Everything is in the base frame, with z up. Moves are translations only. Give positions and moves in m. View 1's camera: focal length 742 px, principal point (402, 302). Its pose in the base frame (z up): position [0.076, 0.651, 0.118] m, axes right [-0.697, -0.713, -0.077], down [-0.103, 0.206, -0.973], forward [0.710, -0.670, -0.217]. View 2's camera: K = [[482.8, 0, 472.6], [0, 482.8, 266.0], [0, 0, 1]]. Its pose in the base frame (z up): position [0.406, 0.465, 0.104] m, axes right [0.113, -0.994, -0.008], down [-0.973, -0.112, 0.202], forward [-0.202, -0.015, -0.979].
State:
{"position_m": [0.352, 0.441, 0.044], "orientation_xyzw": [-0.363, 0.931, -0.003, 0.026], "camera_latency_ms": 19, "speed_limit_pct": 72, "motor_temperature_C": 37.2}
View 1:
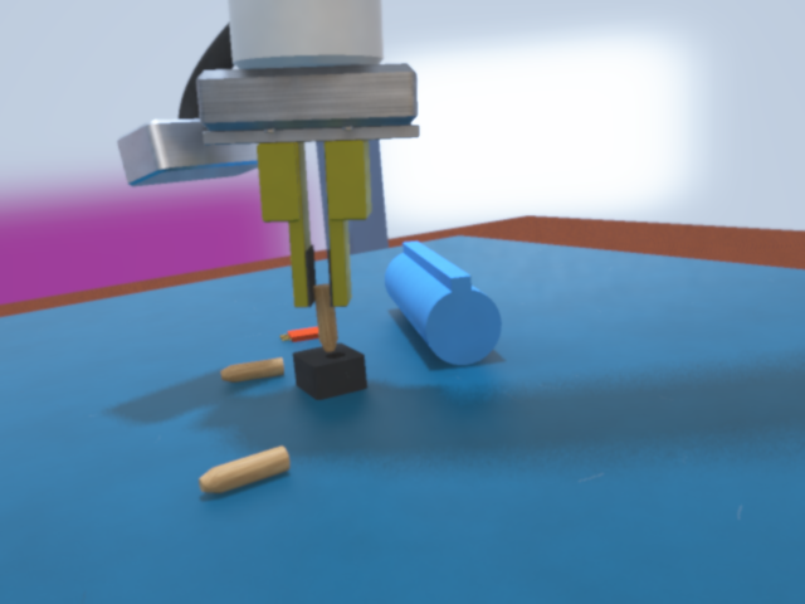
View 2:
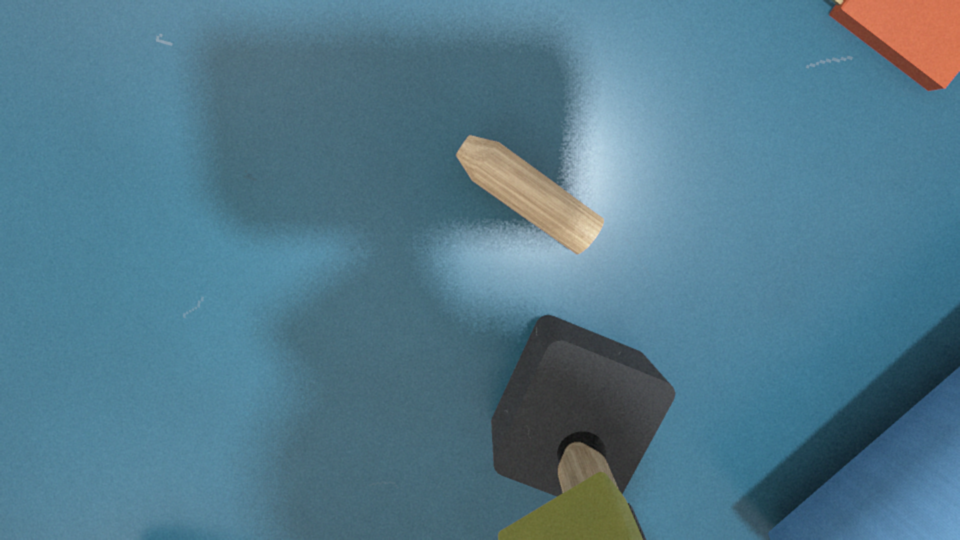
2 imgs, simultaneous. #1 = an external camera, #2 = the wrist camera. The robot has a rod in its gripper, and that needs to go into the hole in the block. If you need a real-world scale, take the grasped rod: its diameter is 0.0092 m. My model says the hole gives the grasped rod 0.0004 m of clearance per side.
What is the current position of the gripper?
[0.352, 0.441, 0.044]
